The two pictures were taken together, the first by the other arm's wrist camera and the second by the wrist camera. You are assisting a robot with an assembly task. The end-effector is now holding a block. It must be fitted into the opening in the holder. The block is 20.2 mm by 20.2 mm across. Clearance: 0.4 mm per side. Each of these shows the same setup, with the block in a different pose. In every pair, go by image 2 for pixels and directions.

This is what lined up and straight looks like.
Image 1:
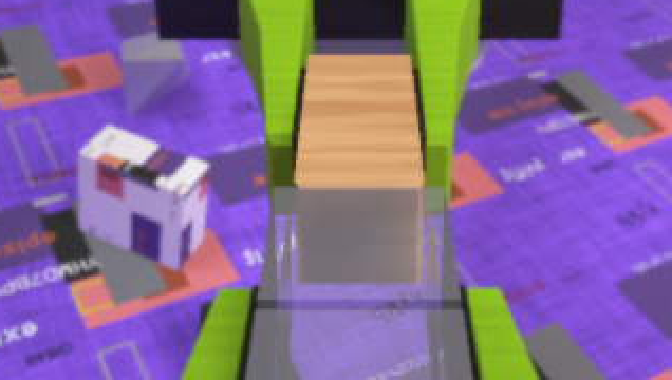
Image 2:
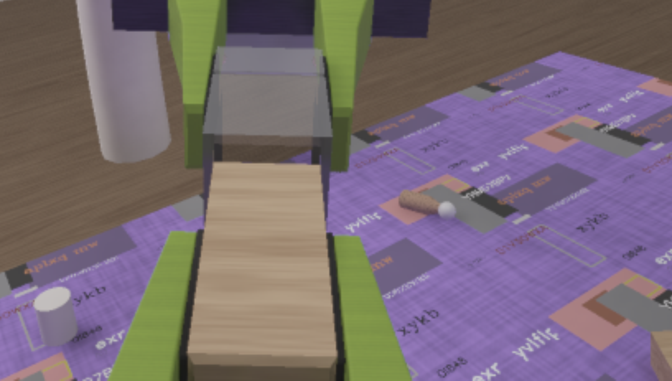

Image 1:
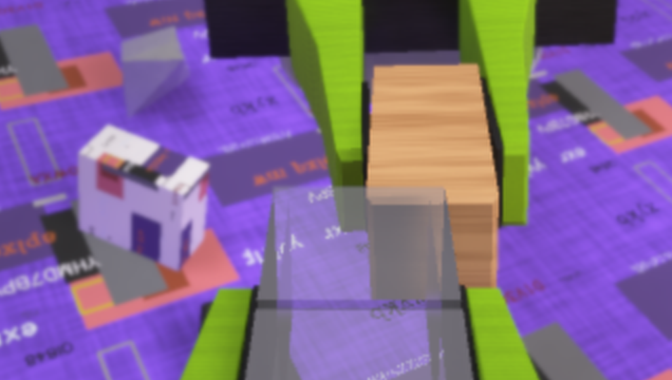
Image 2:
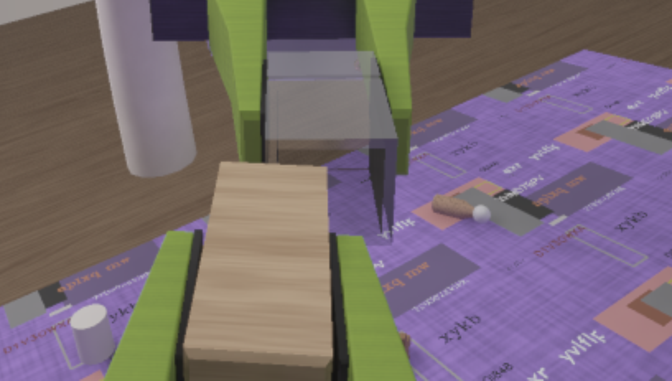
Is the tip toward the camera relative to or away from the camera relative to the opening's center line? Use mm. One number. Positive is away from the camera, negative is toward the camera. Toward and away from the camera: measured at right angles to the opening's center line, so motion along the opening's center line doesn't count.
1
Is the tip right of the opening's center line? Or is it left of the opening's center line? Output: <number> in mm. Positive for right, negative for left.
-12

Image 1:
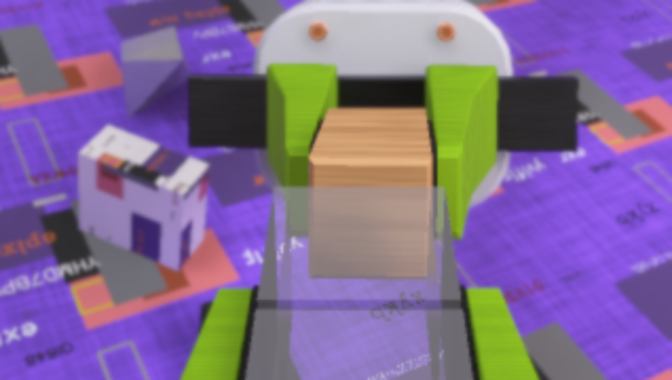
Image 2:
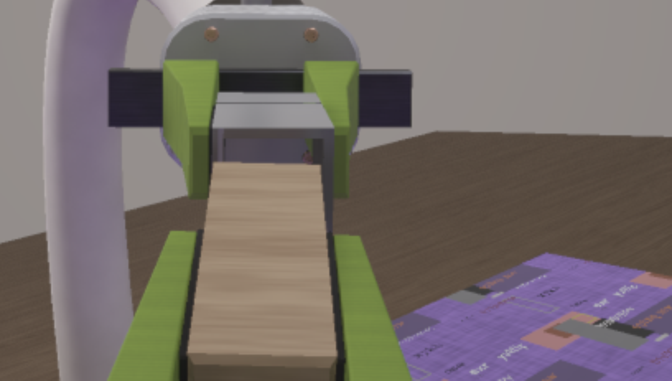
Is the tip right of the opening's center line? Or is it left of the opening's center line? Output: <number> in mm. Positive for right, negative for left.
-2

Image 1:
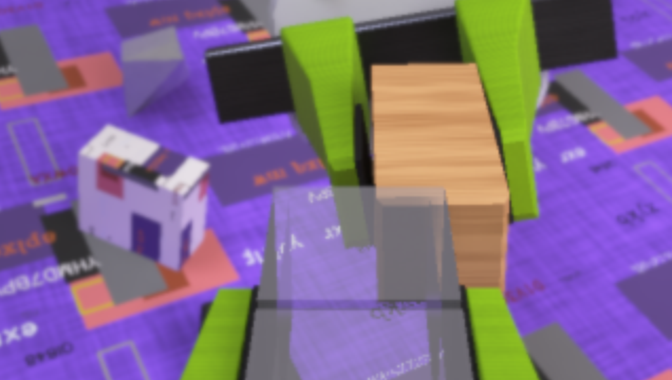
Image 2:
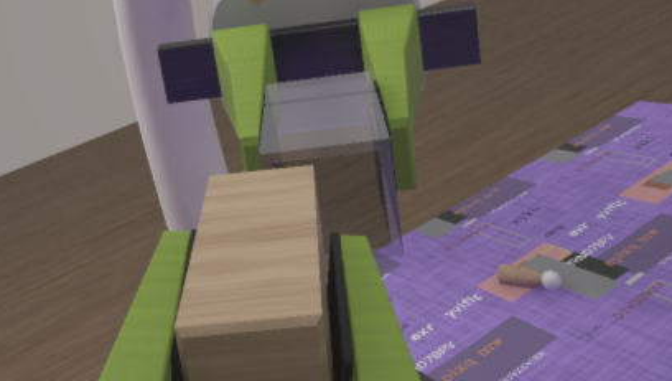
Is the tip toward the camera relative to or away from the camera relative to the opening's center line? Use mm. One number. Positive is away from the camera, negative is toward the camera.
2
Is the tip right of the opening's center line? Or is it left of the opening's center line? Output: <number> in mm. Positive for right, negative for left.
-13
